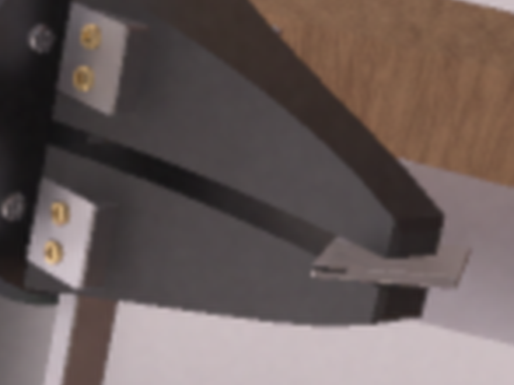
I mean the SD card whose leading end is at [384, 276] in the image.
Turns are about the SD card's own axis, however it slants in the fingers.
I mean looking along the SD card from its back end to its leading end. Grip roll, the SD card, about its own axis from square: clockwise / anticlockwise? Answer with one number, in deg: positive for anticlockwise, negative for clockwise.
-9
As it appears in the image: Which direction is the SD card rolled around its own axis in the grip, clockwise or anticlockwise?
Anticlockwise
